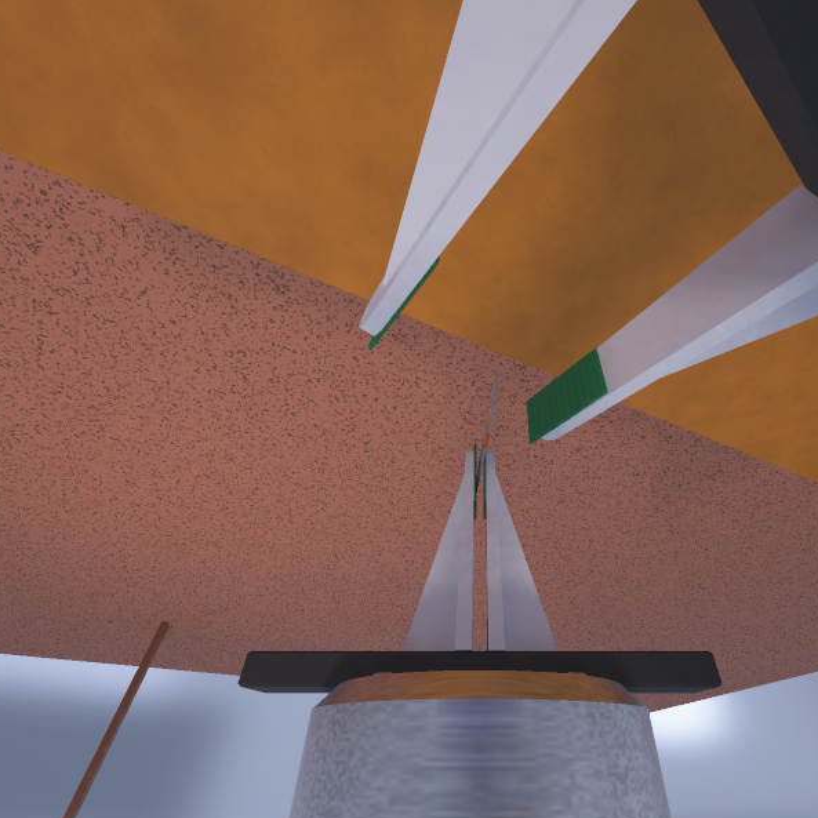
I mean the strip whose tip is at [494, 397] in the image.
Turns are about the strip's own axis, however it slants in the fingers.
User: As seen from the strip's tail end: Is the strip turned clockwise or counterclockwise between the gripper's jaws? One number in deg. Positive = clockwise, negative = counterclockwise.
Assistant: -7
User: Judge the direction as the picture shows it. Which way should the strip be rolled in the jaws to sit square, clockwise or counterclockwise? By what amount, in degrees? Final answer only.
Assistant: counterclockwise, 7°
